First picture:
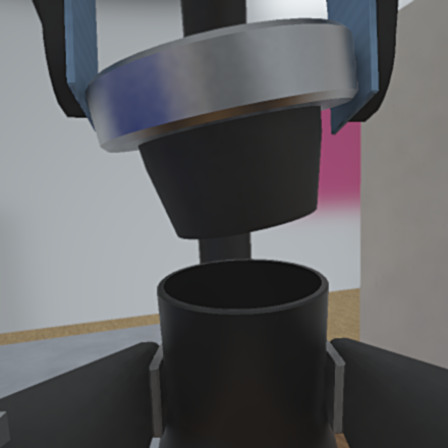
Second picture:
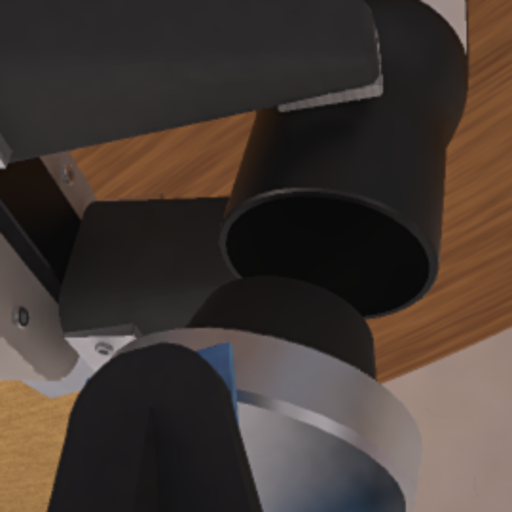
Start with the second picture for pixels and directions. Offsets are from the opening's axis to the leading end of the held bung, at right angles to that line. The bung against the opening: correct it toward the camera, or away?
toward the camera
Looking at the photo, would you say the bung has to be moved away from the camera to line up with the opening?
No
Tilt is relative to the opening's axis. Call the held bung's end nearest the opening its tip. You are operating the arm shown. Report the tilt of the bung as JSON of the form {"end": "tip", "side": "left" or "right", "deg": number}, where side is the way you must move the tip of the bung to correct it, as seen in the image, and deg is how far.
{"end": "tip", "side": "left", "deg": 2}
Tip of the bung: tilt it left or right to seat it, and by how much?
Left by 2°
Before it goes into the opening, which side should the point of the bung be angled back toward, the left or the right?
It should be angled back toward the left.
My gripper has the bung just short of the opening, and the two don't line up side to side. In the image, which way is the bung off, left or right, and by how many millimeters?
Left, 3.7 mm
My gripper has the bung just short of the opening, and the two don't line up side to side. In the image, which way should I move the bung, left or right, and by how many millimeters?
Right, 3.7 mm
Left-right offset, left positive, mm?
3.7 mm
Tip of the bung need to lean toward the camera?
Yes
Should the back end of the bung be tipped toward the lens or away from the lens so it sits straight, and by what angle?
Away from the lens, 9°
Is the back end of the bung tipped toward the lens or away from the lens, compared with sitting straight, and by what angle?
Toward the lens, 9°
